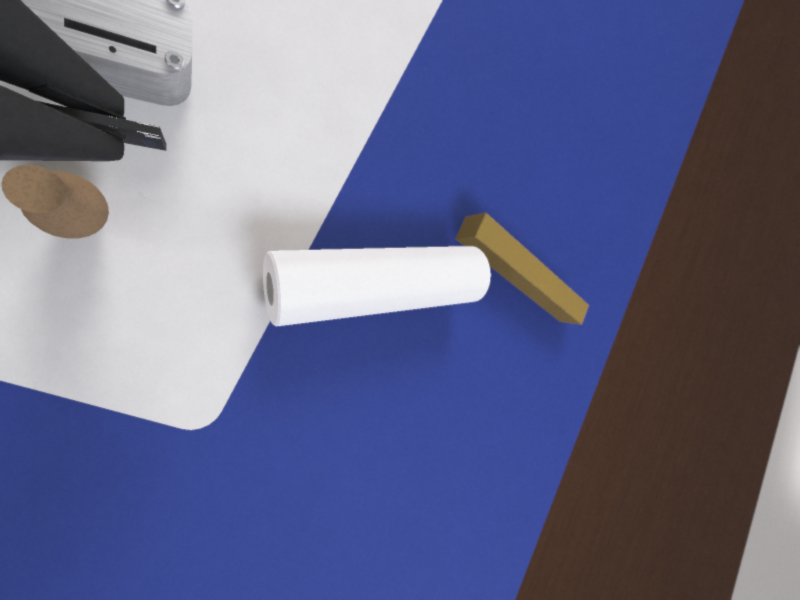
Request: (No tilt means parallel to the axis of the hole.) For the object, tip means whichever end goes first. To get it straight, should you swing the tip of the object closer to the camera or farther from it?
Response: closer
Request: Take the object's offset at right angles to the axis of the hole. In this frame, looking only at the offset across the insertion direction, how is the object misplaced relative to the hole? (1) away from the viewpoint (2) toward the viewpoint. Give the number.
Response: 2
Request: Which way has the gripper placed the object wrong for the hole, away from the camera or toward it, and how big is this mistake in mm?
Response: Toward the camera, 40.2 mm.
